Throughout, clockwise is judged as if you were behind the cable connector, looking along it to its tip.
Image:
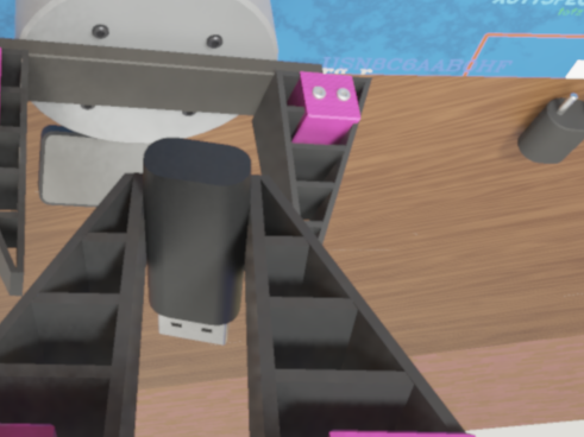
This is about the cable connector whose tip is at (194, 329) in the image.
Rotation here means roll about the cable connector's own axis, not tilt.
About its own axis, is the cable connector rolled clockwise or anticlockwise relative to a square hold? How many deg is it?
11° clockwise
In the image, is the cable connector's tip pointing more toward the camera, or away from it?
away
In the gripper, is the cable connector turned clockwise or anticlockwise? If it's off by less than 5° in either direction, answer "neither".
clockwise
